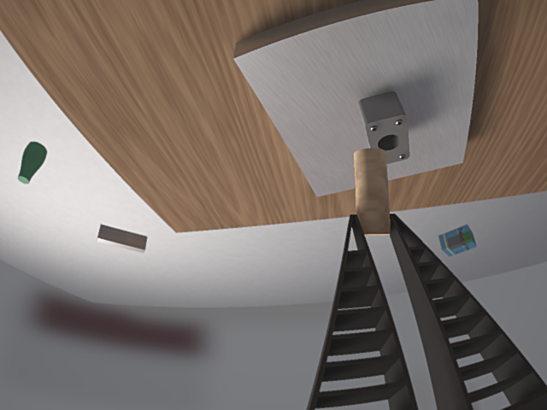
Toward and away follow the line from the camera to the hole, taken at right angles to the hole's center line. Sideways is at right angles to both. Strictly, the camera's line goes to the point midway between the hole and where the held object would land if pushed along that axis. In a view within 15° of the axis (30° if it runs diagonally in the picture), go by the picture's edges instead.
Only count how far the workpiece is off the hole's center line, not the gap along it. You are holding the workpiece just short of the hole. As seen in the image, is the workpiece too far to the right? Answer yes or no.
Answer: No
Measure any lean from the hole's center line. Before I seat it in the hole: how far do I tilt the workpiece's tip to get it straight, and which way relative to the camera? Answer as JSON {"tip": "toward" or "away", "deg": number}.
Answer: {"tip": "away", "deg": 18}
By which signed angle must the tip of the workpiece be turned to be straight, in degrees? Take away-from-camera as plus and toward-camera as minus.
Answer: +18°
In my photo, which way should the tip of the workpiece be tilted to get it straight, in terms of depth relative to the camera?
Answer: Away from the camera
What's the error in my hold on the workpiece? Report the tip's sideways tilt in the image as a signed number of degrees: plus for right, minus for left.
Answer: 11°
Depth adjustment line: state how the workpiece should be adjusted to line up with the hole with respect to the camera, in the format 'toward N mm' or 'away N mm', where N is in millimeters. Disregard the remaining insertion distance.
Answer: away 46 mm
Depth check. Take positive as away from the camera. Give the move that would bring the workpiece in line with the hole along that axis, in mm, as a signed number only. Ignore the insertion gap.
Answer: +46
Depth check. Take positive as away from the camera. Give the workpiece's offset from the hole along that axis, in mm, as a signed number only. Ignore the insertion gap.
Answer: -46
